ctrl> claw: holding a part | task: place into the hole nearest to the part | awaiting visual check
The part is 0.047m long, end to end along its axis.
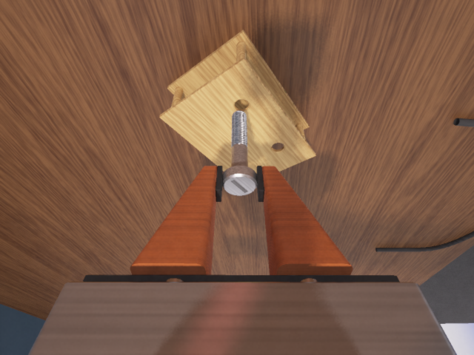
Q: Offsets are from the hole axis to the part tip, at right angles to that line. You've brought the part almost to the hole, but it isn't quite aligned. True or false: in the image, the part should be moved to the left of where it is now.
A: False
